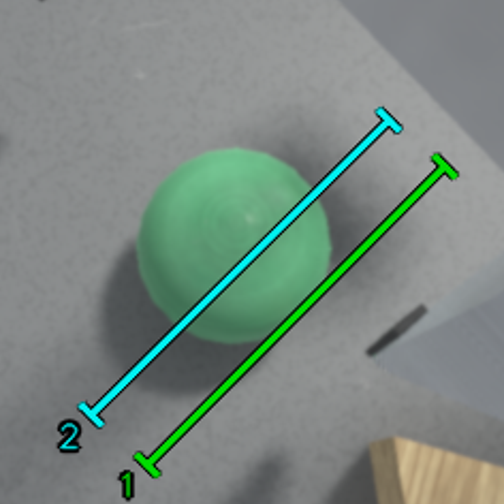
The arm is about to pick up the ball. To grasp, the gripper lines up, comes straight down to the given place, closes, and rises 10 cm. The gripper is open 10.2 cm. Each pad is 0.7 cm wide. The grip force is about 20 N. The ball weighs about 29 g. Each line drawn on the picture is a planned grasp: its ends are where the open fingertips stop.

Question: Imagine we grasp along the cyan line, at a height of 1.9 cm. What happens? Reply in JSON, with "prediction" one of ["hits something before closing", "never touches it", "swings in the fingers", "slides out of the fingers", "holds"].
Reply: {"prediction": "holds"}
